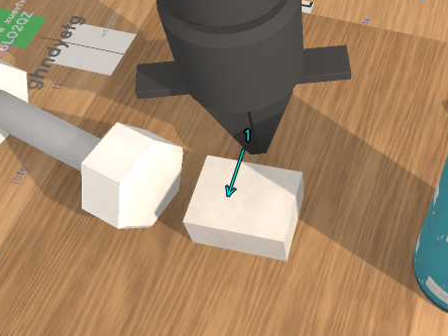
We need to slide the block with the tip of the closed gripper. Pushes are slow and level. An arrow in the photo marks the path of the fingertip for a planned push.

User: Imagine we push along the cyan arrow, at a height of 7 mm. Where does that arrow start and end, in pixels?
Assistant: From (243, 149) to (228, 195)

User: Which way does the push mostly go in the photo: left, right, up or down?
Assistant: down

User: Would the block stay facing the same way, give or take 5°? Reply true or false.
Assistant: false
